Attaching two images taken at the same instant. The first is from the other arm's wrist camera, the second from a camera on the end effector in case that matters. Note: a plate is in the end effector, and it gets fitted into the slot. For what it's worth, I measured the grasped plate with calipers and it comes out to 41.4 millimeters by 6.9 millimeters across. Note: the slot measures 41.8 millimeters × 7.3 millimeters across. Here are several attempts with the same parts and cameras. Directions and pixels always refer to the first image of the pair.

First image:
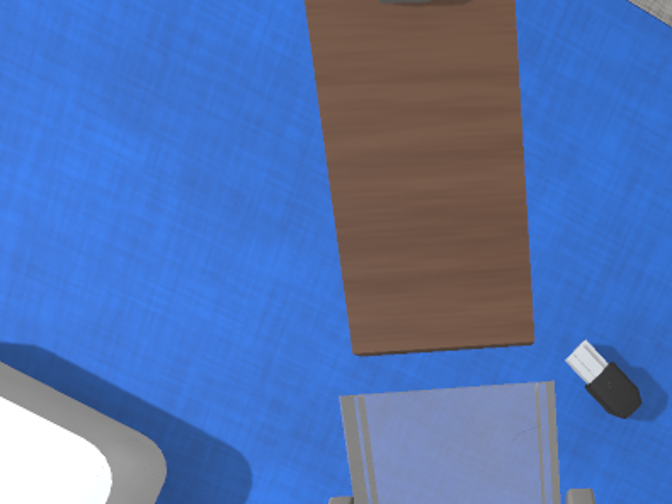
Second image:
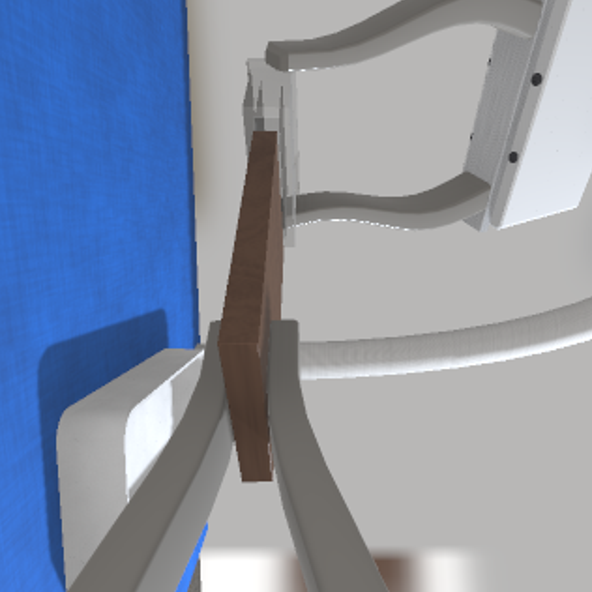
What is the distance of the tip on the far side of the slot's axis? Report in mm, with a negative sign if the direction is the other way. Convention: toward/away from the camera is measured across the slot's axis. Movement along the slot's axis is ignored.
0.0

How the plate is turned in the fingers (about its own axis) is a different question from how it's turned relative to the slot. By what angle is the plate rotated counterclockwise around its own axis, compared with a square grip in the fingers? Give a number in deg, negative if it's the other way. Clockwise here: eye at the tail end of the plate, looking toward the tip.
0

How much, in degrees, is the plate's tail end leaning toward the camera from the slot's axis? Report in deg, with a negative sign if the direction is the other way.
0

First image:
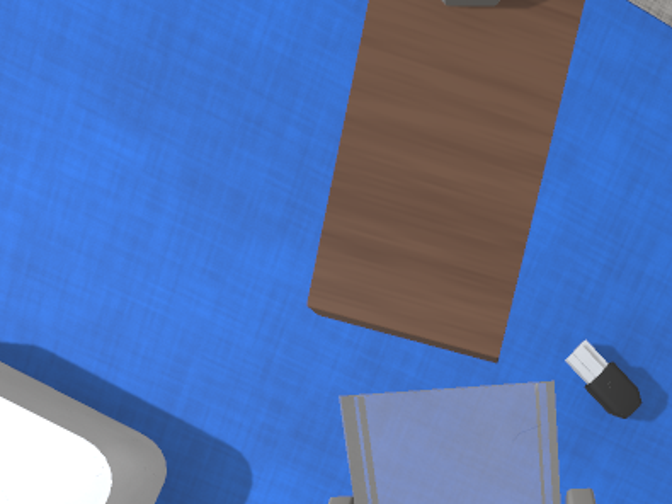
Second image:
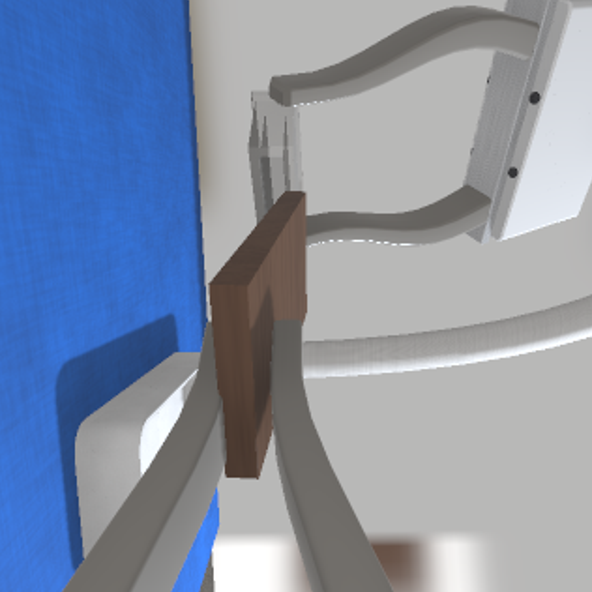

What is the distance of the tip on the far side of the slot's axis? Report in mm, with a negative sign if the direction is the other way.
-5.8

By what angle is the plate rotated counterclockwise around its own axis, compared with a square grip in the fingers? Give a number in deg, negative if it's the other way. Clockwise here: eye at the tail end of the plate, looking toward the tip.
-1

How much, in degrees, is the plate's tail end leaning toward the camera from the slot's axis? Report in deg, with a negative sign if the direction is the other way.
-4

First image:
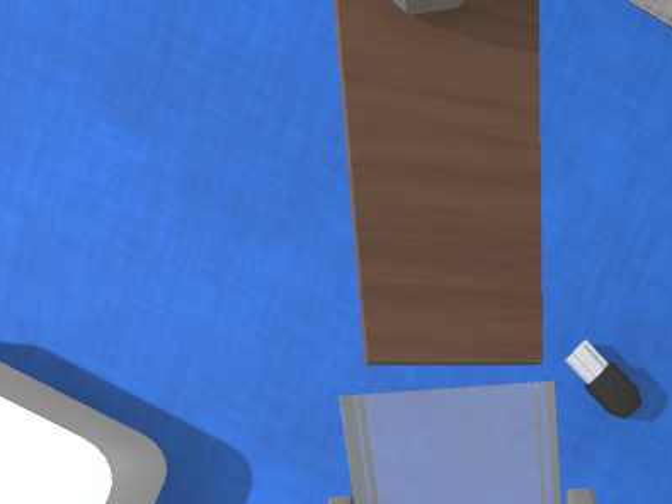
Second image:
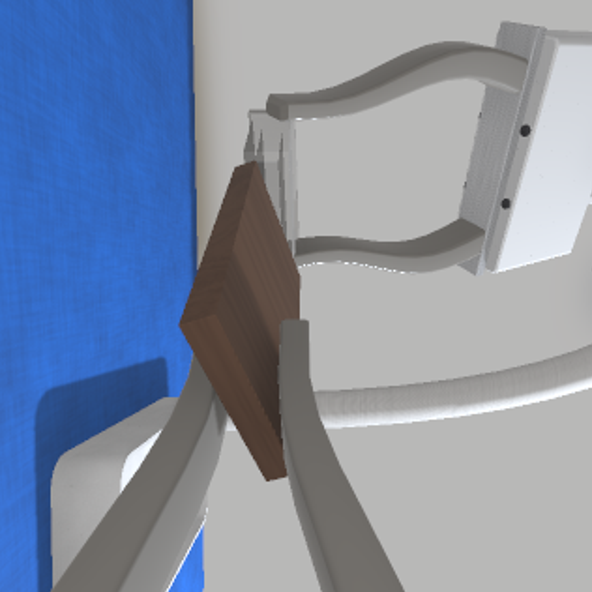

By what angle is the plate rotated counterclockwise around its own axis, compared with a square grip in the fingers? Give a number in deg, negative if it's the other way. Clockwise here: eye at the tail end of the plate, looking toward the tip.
+18

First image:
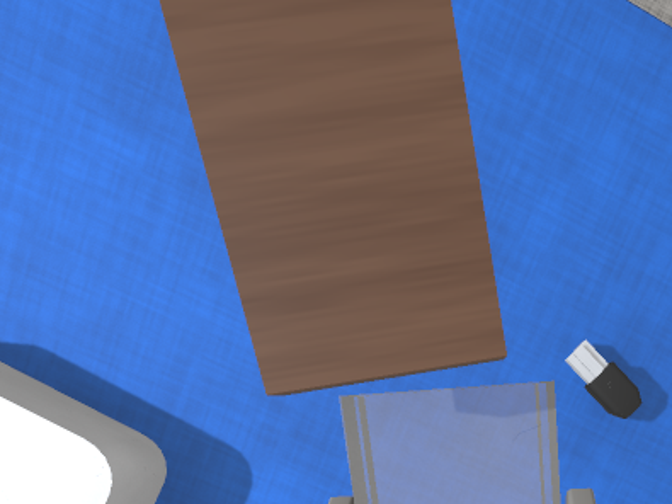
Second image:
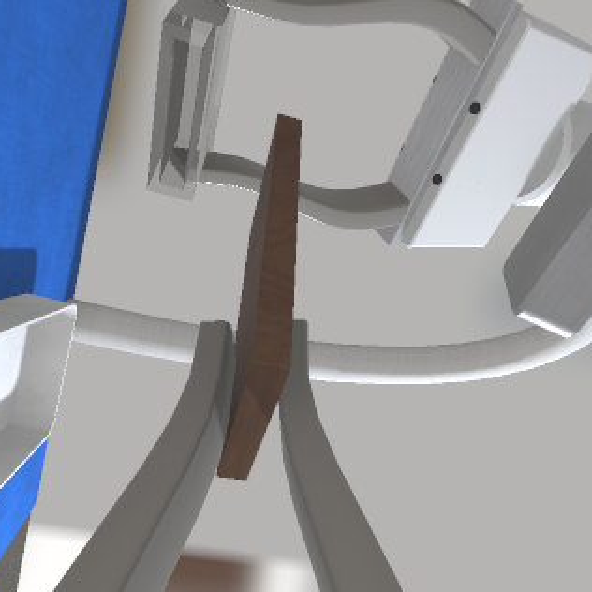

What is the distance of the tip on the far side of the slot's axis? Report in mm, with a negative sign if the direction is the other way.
-29.0

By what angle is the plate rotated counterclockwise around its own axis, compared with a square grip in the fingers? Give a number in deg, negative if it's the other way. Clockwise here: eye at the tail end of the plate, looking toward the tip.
-16
